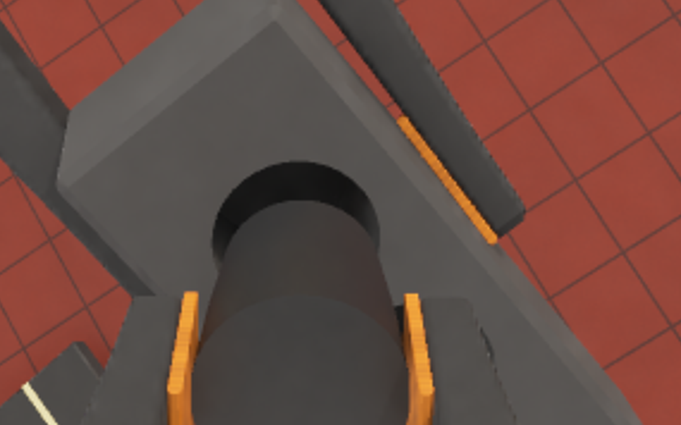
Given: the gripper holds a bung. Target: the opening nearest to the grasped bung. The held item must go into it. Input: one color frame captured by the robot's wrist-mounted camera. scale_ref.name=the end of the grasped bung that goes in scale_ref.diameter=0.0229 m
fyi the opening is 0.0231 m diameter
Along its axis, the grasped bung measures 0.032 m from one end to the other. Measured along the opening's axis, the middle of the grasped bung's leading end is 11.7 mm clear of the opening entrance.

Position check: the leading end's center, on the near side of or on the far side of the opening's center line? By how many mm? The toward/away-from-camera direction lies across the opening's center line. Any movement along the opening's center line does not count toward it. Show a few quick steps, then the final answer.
Leading end at (301, 273), opening at (296, 241)
Gap along the axis ≈ 11.7 mm
Pushed straight in, it lands at (293, 240)
Its miss has a component of 1.4 px to the near side
Scale that way ≈ 6.81 px/mm
Offset = 1.4 / 6.81 = 0.2 mm
Final answer: Near side, 0.2 mm
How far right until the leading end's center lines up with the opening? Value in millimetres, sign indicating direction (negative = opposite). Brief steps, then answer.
Leading end at (301, 273), opening at (296, 241)
Gap along the axis ≈ 11.7 mm
Pushed straight in, it lands at (293, 240)
Its miss has a component of 2.9 px left
Scale that way ≈ 7.32 px/mm
Offset = 2.9 / 7.32 = 0.4 mm
Final answer: 0.4
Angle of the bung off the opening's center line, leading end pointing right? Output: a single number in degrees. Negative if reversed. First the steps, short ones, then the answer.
Leading end at (301, 273)
30 mm back along its center line: (300, 385)
If it were straight, that would be at (327, 376)
The difference has a component of 27.9 px left
At about 9.08 px/mm, that's 27.9 / 9.08 = 3.1 mm
Its tail end leans asin(3.1 / 30) = 6° that way, so its leading end points right
Final answer: 6
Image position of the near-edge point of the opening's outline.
(276, 163)
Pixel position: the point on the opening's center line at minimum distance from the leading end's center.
(304, 274)
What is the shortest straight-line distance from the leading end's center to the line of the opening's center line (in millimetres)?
0.4 mm
